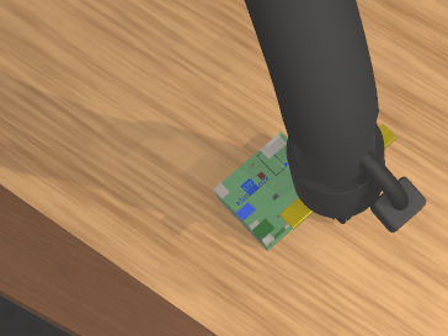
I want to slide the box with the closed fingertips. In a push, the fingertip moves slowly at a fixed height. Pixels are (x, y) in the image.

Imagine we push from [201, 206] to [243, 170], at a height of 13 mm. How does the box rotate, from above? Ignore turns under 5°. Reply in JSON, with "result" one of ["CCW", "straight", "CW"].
{"result": "CW"}
